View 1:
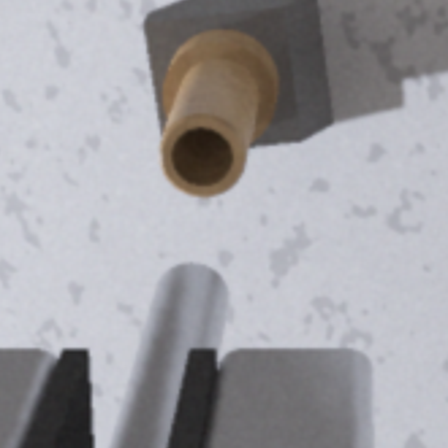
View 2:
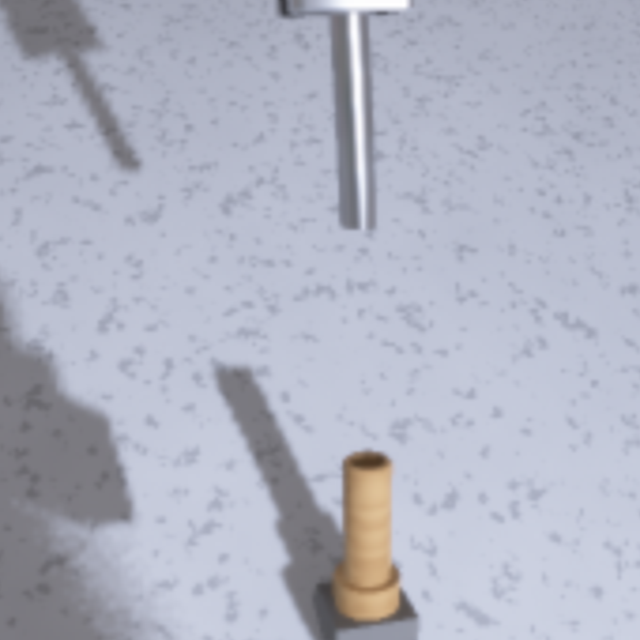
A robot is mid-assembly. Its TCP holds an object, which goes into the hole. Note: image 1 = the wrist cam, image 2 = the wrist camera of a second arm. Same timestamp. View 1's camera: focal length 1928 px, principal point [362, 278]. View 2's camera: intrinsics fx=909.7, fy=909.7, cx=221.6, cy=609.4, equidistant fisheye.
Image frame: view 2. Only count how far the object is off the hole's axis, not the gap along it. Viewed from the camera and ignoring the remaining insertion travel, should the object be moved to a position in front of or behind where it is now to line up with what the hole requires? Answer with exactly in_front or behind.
in_front
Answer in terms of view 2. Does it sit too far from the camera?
Yes.
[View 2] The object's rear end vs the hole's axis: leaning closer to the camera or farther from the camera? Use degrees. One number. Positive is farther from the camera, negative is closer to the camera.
0
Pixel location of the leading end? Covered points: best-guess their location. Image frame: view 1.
[192, 297]
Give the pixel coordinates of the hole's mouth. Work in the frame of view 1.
[202, 157]
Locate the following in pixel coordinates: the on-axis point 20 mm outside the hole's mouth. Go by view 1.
[185, 216]
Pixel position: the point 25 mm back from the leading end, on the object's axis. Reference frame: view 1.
[162, 420]
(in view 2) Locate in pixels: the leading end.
[358, 226]
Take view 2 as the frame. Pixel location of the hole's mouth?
[367, 460]
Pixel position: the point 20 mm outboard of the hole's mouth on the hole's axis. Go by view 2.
[366, 358]
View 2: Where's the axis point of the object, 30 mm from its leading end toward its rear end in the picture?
[350, 50]
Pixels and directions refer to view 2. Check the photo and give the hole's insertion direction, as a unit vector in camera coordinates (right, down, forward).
[0.08, 0.81, 0.58]
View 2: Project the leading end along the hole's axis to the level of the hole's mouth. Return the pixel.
[362, 454]
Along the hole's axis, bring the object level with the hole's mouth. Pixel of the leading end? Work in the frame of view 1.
[227, 153]
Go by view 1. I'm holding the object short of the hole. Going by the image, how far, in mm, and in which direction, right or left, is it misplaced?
2.4 mm, right
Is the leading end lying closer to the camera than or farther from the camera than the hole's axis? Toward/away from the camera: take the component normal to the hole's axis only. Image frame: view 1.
Closer
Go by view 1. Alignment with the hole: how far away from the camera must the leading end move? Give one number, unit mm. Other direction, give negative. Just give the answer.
1.1
